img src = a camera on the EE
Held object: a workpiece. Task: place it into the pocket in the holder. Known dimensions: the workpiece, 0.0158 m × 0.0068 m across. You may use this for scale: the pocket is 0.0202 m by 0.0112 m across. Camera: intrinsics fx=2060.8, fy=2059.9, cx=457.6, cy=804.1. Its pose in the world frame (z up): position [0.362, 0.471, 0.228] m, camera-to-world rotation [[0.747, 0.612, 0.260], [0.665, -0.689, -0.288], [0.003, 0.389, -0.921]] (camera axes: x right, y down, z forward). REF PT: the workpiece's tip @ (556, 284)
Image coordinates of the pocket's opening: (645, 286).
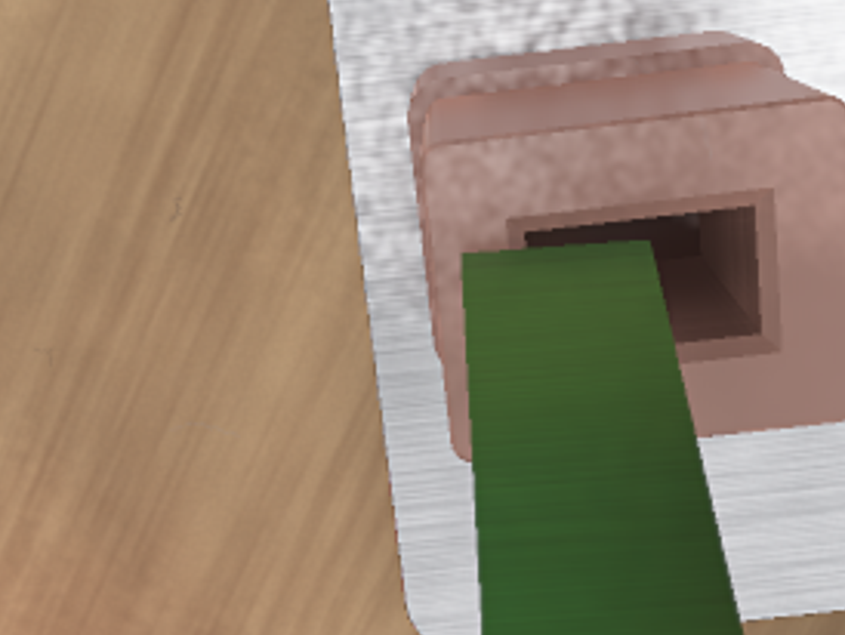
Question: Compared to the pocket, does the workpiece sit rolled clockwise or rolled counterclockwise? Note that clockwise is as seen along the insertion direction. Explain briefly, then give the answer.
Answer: Across its tip, its midline runs from (462, 291) to (649, 277)
Matched to the pocket, that would run from (463, 294) to (649, 273)
So it's rolled about 2° clockwise
So: Clockwise
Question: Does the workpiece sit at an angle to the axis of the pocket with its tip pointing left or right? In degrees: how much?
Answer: Left, 1°
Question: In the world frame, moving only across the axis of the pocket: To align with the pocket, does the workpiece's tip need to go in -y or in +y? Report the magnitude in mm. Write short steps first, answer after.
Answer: Move right ≈ 8.2 mm, along [0.75, 0.66, 0.00]
Move down in the image ≈ 1.3 mm, along [0.66, -0.75, 0.00]
y: 8.2 × 0.66 + 1.3 × -0.75 = 4.4 mm
So: +y, 4.4 mm
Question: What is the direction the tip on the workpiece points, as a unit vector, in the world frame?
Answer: [-0.19, 0.18, -0.97]
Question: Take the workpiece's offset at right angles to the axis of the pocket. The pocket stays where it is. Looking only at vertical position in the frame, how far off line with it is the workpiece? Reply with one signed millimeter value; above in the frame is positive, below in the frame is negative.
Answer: +1.3 mm
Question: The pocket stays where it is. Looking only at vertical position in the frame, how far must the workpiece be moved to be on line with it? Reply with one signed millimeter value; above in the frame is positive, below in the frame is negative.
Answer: -1.3 mm
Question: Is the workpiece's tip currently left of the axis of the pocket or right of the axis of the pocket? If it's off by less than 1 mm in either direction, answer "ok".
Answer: Left
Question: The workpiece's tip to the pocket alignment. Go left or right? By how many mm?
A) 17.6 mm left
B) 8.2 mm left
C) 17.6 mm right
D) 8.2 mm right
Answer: D
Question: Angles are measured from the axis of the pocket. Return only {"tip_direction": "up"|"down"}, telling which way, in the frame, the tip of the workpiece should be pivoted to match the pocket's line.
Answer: {"tip_direction": "down"}
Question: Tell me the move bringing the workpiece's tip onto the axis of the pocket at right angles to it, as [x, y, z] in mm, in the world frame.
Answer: [7.0, 4.5, 0.0]
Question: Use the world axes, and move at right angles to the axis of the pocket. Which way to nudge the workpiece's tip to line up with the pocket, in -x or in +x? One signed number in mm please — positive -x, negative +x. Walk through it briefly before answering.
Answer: Move right ≈ 8.2 mm, along [0.75, 0.66, 0.00]
Move down in the image ≈ 1.3 mm, along [0.66, -0.75, 0.00]
x: 8.2 × 0.75 + 1.3 × 0.66 = 7.0 mm
So: -7.0
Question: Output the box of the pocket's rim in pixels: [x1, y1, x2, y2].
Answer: [524, 207, 764, 363]
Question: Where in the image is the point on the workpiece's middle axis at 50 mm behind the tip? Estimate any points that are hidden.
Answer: (601, 601)
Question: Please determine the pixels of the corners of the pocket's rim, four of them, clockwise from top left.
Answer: (524, 234), (757, 207), (764, 337), (537, 363)
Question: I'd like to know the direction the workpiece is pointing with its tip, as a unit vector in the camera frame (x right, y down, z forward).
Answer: [-0.02, -0.61, 0.79]
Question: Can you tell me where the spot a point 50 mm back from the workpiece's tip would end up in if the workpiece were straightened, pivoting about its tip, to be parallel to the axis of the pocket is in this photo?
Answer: (594, 410)
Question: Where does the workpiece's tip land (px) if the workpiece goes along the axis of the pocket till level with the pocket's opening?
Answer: (552, 271)
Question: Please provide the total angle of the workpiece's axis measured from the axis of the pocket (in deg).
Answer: 15°
